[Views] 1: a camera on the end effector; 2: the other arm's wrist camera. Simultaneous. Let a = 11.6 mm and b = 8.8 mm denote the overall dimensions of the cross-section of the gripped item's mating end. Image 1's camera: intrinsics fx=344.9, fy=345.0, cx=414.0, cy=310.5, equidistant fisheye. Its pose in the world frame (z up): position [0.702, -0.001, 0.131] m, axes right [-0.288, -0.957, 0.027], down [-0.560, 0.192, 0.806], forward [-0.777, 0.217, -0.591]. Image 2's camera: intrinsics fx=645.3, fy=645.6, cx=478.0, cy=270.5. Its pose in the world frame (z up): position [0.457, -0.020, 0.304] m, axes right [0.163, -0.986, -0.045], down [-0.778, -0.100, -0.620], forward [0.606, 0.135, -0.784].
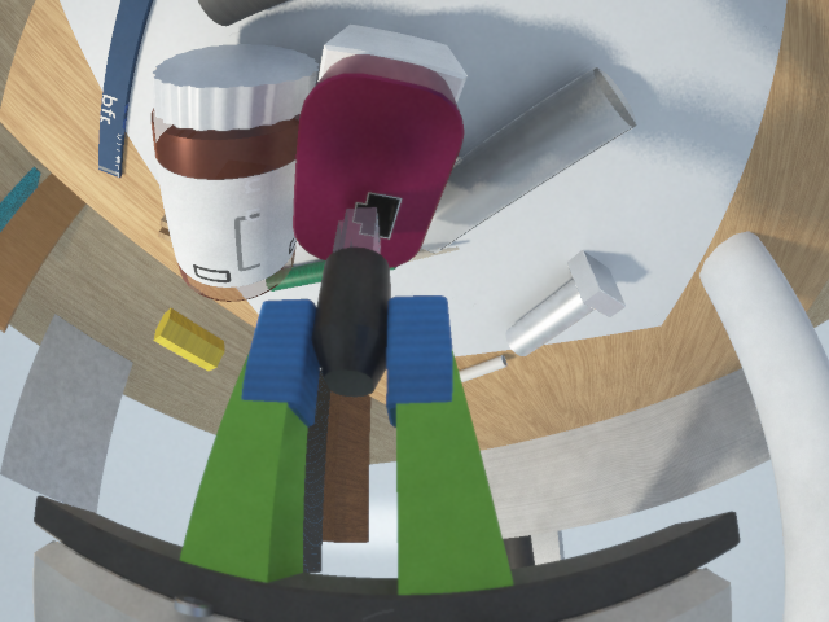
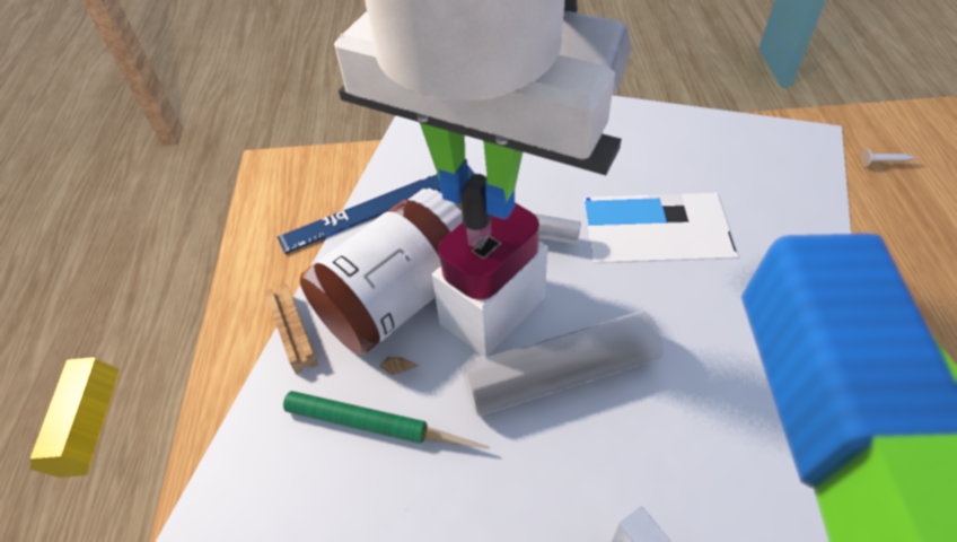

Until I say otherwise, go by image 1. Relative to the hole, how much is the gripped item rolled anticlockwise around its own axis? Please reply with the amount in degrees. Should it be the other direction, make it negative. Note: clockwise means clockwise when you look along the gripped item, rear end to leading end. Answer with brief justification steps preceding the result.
Across its leading end, its midline runs from (345, 228) to (383, 227)
Matched to the hole, that would run from (345, 224) to (383, 231)
So it's rolled about 16° anticlockwise
Final answer: 16
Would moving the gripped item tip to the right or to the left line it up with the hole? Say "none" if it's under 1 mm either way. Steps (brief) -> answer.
Leading end at (364, 227), hole at (379, 216)
Gap along the axis ≈ 4.2 mm
Pushed straight in, it lands at (365, 216)
Its miss has a component of 13.9 px to the left
Scale that way ≈ 4.24 px/mm
Offset = 13.9 / 4.24 = 3.3 mm
Final answer: right
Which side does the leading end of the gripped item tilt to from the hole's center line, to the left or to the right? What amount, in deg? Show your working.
Leading end at (364, 227)
30 mm back along its center line: (352, 342)
If it were straight, that would be at (352, 342)
The difference has a component of 0.0 px to the right
At about 5.81 px/mm, that's 0.0 / 5.81 = 0.0 mm
Its rear end leans asin(0.0 / 30) = 0° that way
Final answer: 0°
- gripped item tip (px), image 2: (479, 239)
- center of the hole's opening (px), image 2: (486, 247)
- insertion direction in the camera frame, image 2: [0.04, 0.62, 0.78]
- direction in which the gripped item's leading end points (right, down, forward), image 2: [0.04, 0.62, 0.78]
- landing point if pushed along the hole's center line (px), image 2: (480, 244)
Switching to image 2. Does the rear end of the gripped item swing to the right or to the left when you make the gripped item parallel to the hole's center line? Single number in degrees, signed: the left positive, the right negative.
0
